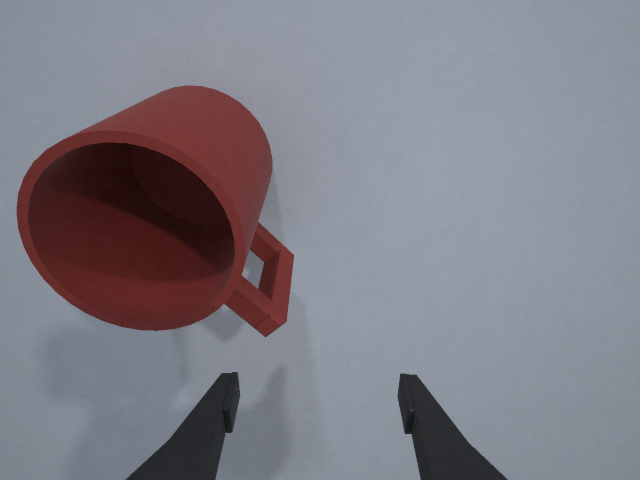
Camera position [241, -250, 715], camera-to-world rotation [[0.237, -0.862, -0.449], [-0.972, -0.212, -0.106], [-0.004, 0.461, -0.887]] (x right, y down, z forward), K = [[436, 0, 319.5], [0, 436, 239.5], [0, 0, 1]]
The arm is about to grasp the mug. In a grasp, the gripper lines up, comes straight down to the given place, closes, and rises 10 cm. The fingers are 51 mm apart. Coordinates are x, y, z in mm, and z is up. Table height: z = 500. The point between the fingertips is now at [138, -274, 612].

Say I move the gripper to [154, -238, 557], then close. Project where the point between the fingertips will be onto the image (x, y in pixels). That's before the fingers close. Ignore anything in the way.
[243, 238]

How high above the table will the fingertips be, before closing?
57 mm

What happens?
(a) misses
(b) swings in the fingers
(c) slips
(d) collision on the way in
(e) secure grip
e
